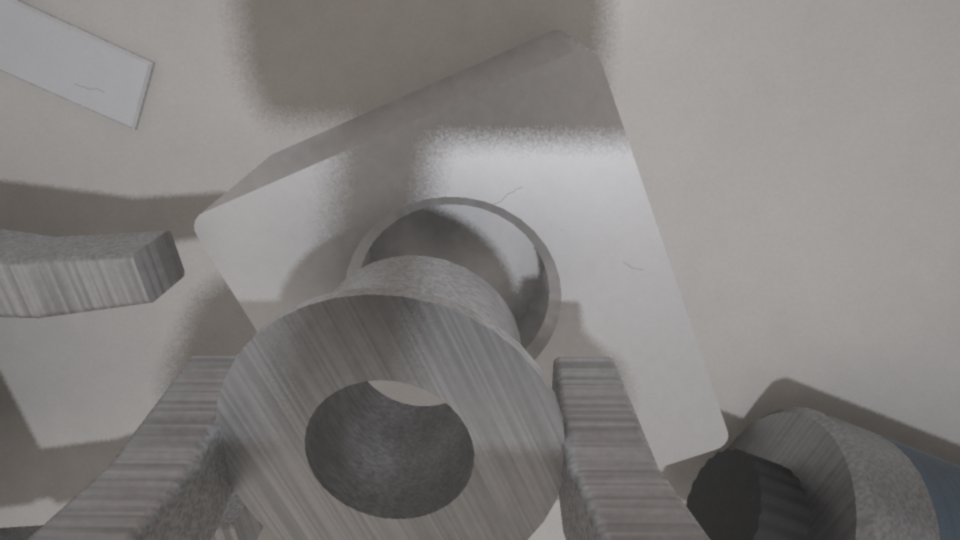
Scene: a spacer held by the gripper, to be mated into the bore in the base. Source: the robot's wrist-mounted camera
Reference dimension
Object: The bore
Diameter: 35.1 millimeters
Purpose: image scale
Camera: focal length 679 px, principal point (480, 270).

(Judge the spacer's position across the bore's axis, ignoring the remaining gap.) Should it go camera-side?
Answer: Yes.
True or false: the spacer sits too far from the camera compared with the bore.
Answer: True
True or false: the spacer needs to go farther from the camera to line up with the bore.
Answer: False
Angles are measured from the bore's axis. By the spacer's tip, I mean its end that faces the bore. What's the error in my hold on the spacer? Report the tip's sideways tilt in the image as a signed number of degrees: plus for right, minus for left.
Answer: 3°
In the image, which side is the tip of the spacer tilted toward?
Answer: Right
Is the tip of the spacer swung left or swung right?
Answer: It's swung right.
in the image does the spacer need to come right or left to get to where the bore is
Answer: right
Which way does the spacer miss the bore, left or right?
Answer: left
